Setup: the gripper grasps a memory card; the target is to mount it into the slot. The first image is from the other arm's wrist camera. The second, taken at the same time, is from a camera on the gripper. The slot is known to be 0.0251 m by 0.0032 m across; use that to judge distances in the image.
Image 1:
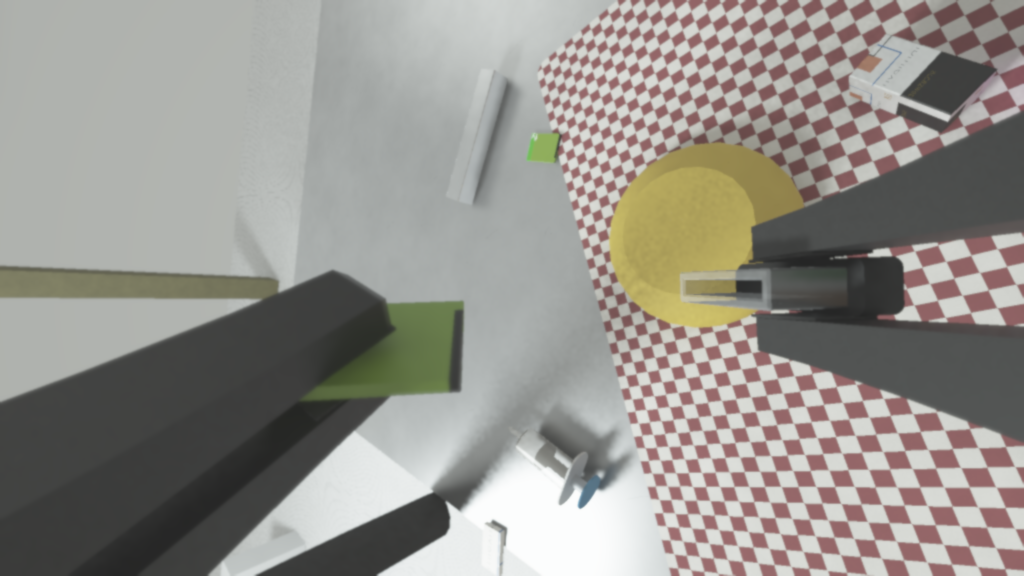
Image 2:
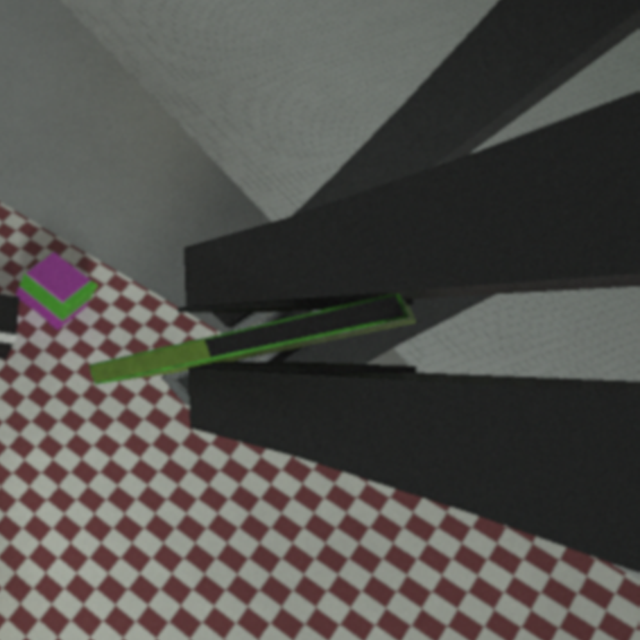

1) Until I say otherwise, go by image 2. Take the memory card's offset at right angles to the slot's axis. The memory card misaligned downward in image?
No

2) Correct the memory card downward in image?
Yes

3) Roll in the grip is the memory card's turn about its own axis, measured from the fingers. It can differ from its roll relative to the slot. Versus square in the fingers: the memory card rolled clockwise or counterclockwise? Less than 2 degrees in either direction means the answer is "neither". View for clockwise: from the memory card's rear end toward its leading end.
Counterclockwise

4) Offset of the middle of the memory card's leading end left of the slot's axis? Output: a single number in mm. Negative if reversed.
-11.7

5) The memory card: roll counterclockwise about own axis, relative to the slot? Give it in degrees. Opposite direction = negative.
-24
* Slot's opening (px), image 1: (716, 288)
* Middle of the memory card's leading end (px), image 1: (463, 339)
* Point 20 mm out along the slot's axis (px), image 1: (617, 291)
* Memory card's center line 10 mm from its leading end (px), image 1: (400, 341)
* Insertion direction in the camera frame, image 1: [1.00, -0.03, 0.09]
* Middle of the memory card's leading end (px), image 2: (282, 341)
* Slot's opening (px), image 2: (242, 345)
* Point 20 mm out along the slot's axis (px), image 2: (219, 346)
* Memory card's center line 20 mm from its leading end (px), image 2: (252, 343)
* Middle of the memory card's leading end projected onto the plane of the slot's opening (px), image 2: (326, 340)
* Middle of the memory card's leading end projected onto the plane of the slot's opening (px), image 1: (750, 327)
